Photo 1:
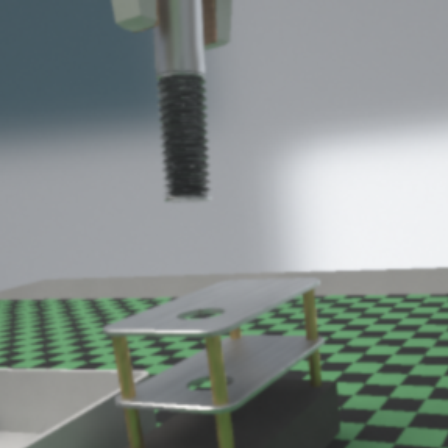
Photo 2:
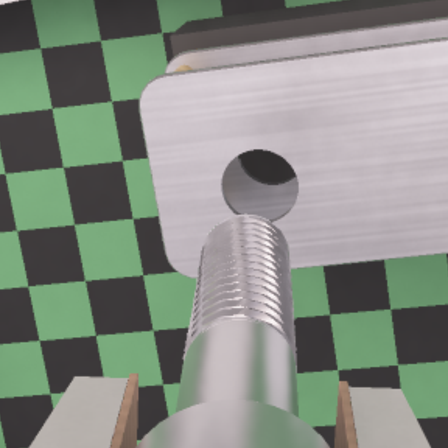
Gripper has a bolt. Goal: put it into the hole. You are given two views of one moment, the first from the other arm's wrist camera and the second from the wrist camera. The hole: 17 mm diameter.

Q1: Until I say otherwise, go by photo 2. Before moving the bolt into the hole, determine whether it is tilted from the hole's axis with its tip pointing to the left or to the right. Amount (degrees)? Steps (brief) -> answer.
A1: Tip at (245, 254)
50 mm back along its center line: (236, 422)
If it were straight, that would be at (192, 420)
The difference has a component of 42.7 px to the right
At about 8.05 px/mm, that's 42.7 / 8.05 = 5.3 mm
Its tail end leans asin(5.3 / 50) = 6° that way, so its tip points to the left
Answer: 6° left

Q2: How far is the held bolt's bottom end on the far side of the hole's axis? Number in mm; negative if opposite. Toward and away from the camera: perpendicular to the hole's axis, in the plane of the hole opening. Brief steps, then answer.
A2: Photo 2: tip at (245, 254), hole at (259, 186)
Photo 1: tip at (188, 201), hole at (201, 313)
Let g be the gap along the axis, d the offset away from photo 2's camera, and s the offset to the right in photo 2
s ≈ 1.5 mm
In photo 2 it looks 12.0 mm out along the axis: 0.36 g + 0.93 d - 0.01 s = 12.0
In photo 1 it looks 37.0 mm out along the axis: 0.98 g - 0.16 d + 0.1 s = 37.0
Solving: g = 37.4 mm, d = -1.5 mm
Answer: -1.5

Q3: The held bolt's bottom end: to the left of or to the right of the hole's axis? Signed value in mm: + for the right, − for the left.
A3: 1.5

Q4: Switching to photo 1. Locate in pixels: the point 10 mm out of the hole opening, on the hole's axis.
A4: (197, 284)

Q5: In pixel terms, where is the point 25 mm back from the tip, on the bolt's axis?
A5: (183, 121)

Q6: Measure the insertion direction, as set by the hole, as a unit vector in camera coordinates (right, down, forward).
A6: [0.10, 0.95, 0.29]

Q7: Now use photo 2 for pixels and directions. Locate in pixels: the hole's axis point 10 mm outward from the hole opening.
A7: (254, 203)

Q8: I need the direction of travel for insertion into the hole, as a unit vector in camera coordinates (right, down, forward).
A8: [0.09, -0.19, 0.98]

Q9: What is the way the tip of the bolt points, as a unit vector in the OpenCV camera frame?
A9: [-0.02, -0.19, 0.98]

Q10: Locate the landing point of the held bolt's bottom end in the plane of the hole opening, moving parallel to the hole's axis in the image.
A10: (268, 183)

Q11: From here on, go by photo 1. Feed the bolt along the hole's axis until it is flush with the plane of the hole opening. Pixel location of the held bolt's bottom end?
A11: (202, 312)
